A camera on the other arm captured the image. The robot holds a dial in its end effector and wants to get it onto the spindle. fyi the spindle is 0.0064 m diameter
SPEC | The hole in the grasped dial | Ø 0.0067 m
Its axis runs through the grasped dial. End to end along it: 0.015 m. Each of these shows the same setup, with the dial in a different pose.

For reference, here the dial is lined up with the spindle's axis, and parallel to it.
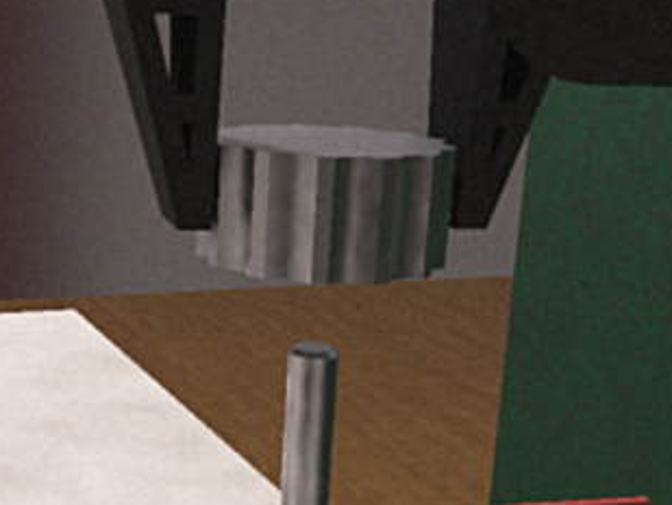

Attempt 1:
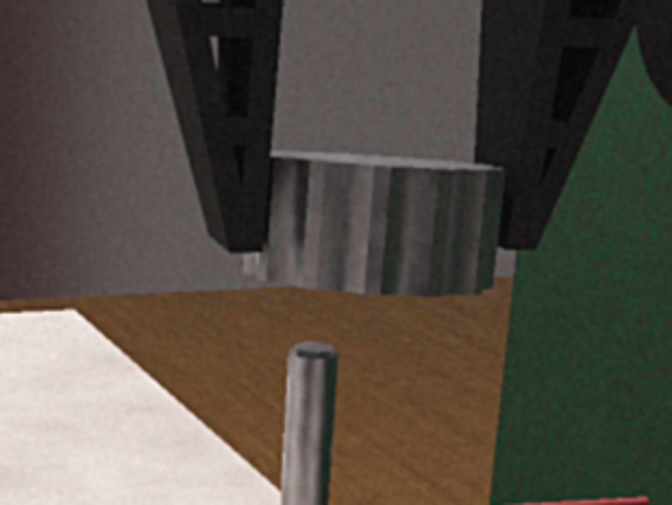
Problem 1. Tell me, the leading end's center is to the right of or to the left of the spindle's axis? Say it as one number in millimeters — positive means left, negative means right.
-6.0
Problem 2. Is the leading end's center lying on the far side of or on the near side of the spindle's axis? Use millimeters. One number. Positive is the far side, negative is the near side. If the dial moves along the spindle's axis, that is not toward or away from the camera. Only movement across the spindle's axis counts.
-1.3
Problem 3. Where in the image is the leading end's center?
[366, 278]
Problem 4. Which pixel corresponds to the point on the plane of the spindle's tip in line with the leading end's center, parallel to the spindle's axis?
[360, 352]
